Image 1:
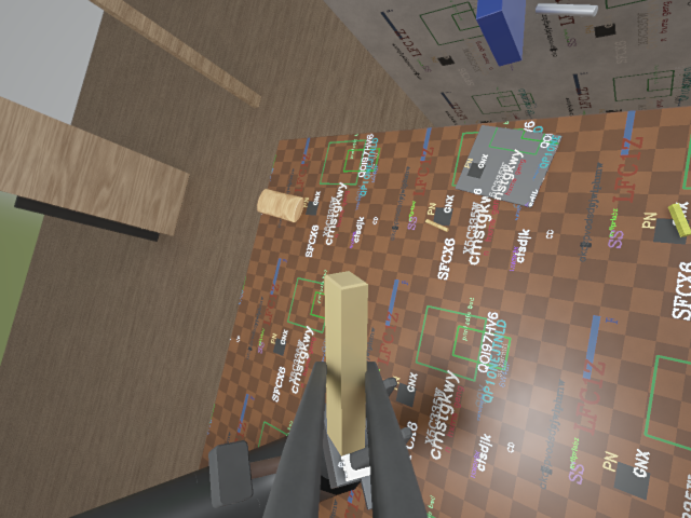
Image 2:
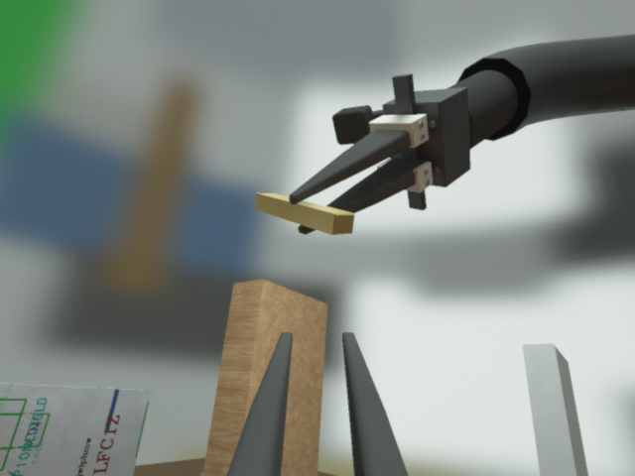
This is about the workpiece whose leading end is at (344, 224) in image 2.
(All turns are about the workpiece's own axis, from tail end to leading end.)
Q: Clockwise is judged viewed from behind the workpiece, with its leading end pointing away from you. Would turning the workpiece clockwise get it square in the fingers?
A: yes
